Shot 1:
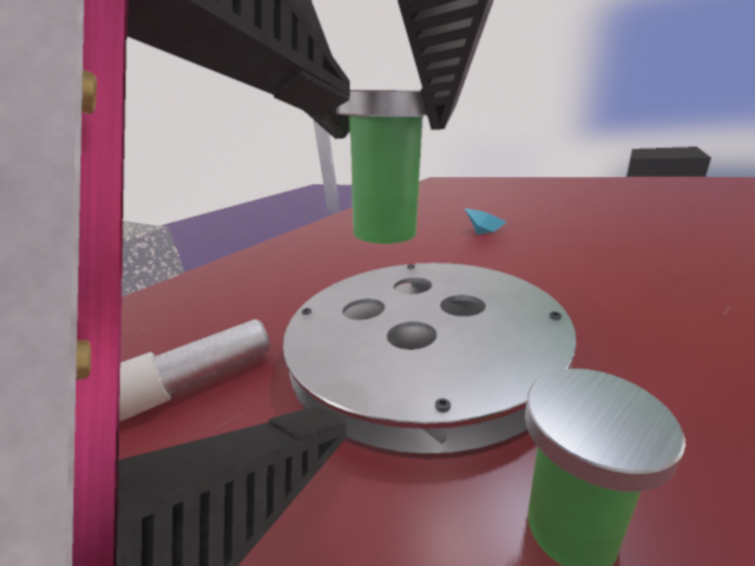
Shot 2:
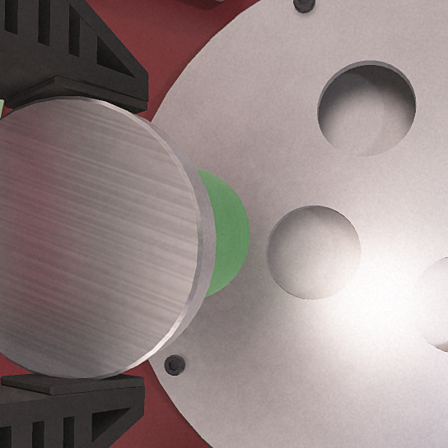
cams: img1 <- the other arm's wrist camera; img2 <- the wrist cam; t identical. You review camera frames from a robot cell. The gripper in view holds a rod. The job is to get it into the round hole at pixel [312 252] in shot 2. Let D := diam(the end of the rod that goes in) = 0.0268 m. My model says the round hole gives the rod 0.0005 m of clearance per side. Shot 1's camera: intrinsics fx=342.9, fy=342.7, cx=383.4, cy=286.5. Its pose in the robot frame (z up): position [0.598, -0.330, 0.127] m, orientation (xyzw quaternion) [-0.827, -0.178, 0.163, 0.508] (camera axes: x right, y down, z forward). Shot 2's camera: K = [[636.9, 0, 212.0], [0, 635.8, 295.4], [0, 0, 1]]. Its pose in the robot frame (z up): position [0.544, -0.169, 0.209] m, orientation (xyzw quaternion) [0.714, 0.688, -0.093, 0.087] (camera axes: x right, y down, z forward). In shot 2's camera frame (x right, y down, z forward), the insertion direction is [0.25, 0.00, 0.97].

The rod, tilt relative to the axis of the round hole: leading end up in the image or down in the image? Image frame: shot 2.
Up
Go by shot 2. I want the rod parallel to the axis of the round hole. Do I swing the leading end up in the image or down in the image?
Down
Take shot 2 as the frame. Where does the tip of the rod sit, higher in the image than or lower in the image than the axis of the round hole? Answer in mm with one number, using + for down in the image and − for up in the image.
0
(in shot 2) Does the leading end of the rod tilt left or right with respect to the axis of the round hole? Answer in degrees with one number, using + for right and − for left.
0
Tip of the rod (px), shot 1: (384, 232)
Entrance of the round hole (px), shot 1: (411, 334)
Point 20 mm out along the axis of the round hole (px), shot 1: (409, 302)
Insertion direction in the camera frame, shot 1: [0.09, 0.90, 0.43]
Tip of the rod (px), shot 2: (185, 234)
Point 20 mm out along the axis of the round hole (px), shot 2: (304, 247)
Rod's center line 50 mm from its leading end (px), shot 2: (72, 241)
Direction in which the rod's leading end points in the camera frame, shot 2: [0.25, -0.11, 0.96]
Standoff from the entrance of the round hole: 64 mm
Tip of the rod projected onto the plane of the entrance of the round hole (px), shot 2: (248, 254)
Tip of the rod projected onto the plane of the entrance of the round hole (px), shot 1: (395, 354)
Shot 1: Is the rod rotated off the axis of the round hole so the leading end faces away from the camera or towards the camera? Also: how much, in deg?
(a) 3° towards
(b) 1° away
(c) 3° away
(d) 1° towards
c
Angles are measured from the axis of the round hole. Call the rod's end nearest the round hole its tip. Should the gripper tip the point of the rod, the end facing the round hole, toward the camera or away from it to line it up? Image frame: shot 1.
Toward the camera
